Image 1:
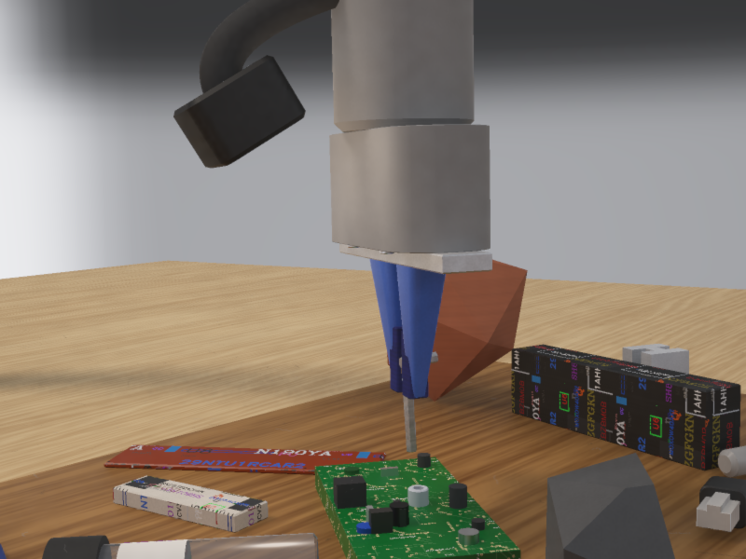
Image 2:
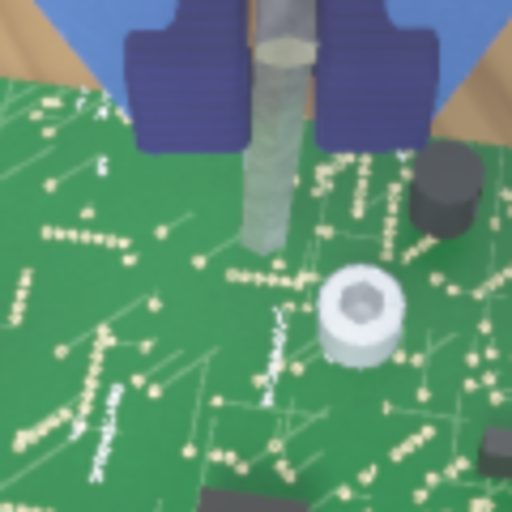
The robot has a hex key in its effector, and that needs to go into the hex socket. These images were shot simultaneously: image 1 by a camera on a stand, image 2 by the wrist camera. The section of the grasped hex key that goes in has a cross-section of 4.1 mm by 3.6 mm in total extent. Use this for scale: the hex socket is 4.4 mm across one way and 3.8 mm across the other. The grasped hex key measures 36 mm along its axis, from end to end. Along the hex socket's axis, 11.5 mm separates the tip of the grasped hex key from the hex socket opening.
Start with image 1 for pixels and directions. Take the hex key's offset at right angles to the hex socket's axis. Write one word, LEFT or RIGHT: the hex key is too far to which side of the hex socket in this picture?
LEFT
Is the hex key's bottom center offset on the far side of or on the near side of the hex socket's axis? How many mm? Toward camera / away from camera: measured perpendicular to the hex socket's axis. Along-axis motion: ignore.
8.2 mm to the far side
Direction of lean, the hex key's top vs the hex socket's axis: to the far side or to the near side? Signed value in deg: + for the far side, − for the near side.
-5
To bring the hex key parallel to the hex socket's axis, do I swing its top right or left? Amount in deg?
2° right
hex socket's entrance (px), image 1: (418, 487)
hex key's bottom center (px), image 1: (411, 450)
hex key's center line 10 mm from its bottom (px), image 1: (410, 425)
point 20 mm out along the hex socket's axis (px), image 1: (417, 434)
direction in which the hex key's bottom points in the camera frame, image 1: [0.07, 0.98, 0.18]
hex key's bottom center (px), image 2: (262, 233)
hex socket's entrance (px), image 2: (361, 302)
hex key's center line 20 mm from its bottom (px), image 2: (274, 124)
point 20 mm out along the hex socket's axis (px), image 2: (372, 197)
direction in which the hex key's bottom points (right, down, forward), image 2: [-0.07, 0.45, 0.89]
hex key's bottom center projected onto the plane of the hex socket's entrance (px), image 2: (264, 290)
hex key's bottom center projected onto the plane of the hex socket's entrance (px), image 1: (412, 480)
